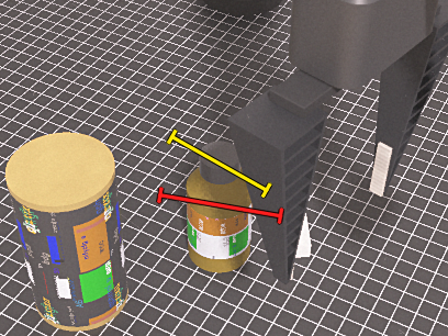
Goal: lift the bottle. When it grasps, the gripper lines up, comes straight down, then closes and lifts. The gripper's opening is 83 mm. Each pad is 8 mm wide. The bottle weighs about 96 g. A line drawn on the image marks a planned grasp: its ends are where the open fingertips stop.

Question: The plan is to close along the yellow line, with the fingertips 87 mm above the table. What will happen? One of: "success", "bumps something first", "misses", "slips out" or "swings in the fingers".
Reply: success
